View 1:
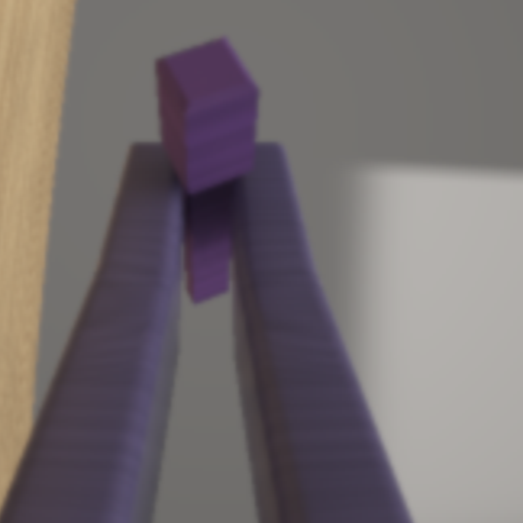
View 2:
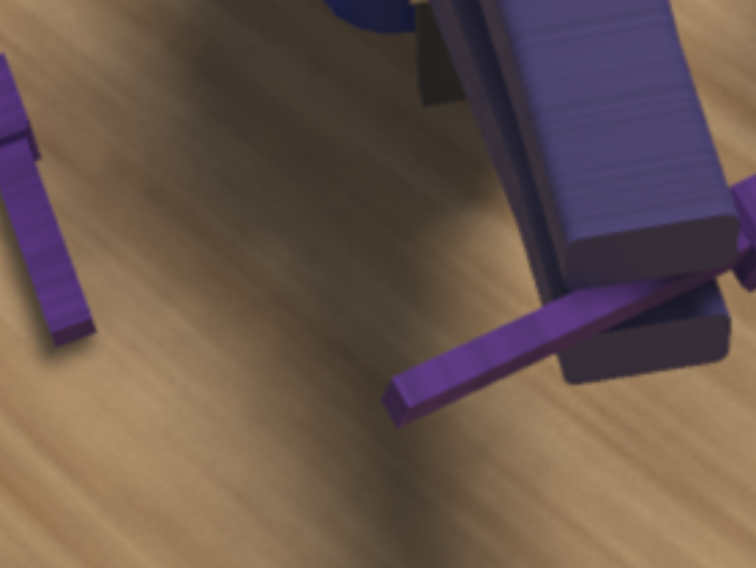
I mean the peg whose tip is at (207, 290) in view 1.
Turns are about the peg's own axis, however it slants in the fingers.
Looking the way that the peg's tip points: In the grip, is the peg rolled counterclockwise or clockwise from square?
Counterclockwise
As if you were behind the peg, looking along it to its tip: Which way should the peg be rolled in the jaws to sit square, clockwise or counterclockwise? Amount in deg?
Clockwise, 24 deg
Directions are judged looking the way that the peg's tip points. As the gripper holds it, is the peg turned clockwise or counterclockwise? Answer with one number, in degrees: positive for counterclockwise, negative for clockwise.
24
